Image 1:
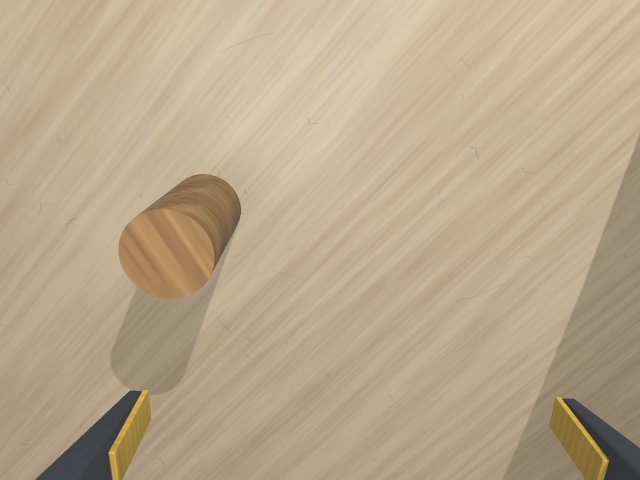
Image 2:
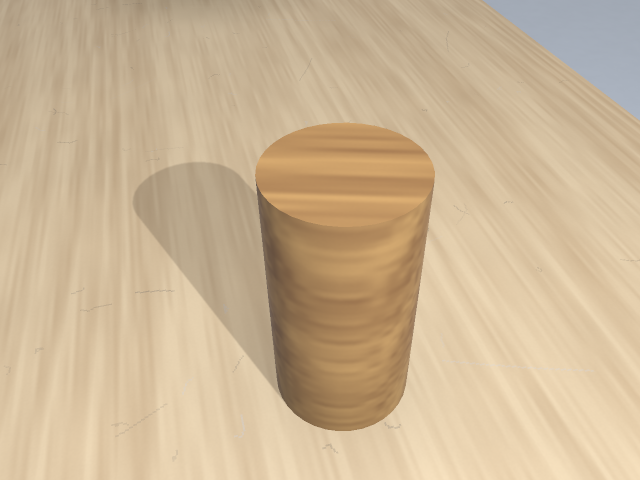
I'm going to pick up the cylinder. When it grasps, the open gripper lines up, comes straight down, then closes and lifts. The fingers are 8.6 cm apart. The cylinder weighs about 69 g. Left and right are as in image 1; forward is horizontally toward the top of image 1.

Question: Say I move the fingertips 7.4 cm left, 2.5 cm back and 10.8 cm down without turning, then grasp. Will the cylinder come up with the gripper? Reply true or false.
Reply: false

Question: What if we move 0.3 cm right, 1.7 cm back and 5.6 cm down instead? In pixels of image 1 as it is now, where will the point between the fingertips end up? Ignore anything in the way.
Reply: (346, 340)

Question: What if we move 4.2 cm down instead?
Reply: (341, 315)

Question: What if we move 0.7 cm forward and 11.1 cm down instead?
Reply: (333, 225)

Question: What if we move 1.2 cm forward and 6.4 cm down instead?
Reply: (338, 251)

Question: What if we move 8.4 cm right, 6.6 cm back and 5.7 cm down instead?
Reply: (561, 454)

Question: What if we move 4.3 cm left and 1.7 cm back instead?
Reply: (160, 473)

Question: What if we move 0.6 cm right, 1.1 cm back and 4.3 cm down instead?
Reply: (360, 345)
